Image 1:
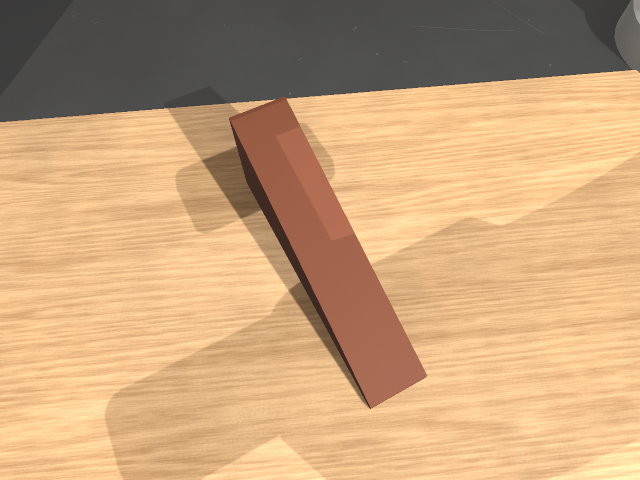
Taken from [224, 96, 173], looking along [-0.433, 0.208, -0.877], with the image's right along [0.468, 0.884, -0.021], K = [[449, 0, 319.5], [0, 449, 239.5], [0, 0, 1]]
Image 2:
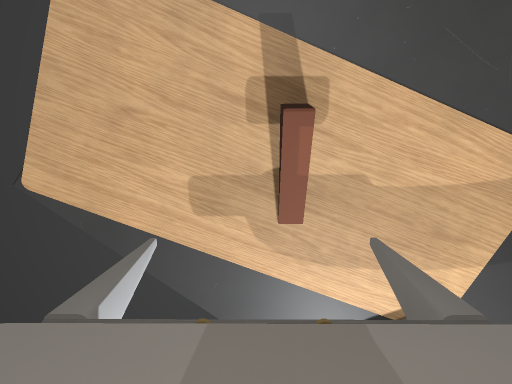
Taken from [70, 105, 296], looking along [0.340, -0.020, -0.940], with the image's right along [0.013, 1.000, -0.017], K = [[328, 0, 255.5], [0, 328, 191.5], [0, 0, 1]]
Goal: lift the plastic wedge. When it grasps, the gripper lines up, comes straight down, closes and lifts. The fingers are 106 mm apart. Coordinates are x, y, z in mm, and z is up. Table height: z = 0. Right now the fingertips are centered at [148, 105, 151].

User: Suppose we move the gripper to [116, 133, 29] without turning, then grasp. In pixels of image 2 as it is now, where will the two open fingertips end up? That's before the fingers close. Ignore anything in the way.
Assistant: [231, 134] and [362, 133]

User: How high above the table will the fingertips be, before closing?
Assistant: 29 mm

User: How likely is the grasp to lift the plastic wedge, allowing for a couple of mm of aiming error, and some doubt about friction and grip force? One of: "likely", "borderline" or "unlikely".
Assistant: likely

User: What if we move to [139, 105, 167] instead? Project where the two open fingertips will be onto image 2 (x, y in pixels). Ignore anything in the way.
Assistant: [143, 241] and [383, 240]
